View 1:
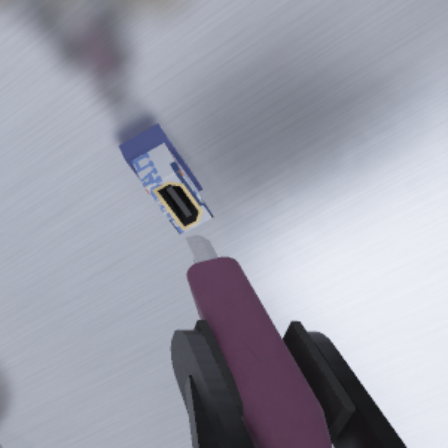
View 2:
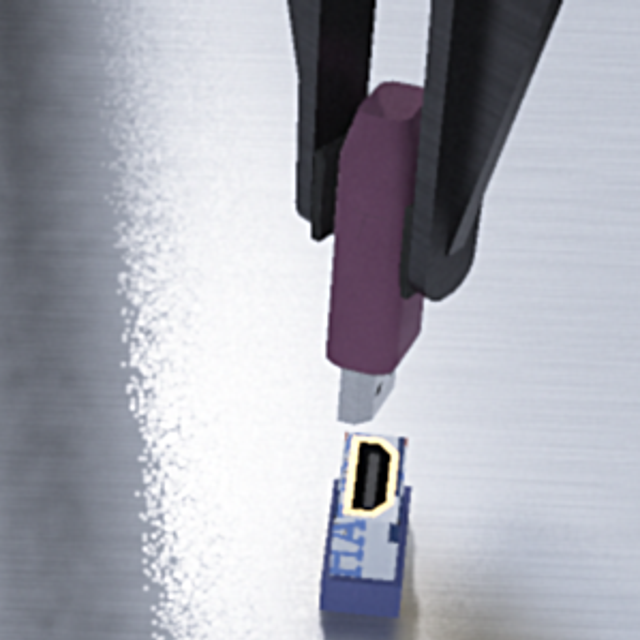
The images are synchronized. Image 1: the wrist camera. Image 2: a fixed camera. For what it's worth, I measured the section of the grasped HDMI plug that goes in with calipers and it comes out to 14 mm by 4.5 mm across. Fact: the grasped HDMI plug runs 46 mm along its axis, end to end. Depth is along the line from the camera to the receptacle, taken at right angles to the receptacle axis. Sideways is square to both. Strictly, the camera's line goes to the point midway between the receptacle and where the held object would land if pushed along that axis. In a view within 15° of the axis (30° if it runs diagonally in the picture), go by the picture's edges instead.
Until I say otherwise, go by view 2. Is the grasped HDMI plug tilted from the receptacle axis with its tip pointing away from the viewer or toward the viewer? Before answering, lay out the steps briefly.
Tip at (368, 401)
30 mm back along its center line: (385, 210)
If it were straight, that would be at (382, 232)
The difference has a component of 25.6 px away from the viewer
At about 4.72 px/mm, that's 25.6 / 4.72 = 5.4 mm
Its tail end leans asin(5.4 / 30) = 10° that way, so its tip points toward the viewer
So: toward

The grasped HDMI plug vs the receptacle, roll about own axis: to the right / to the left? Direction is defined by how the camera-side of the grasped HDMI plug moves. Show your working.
Across its tip, its midline runs from (353, 398) to (383, 405)
Matched to the receptacle, that would run from (352, 400) to (384, 403)
So it's rolled about 15° to the left
So: left

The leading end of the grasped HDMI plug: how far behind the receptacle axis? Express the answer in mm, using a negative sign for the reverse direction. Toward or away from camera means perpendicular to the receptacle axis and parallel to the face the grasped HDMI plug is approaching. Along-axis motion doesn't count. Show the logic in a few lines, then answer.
View 2: tip at (368, 401), receptacle at (371, 476)
View 1: tip at (203, 260), receptacle at (180, 204)
Let g be the gap along the axis, d the offset away from view 2's camera, and s the offset to the right in view 2
s ≈ -1.4 mm
In view 2 it looks 10.4 mm out along the axis: 0.72 g + 0.69 d = 10.4
In view 1 it looks 12.4 mm out along the axis: 0.72 g - 0.69 d - 0.09 s = 12.4
Solving: g = 15.7 mm, d = -1.4 mm
So: -1.4
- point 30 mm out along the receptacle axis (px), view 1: (237, 309)
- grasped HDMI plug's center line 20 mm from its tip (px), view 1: (238, 332)
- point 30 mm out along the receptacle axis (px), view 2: (385, 317)
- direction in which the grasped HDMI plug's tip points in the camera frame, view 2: [-0.03, 0.81, 0.58]
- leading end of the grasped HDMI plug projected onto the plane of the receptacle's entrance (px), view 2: (361, 482)
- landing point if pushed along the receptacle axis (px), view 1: (177, 210)
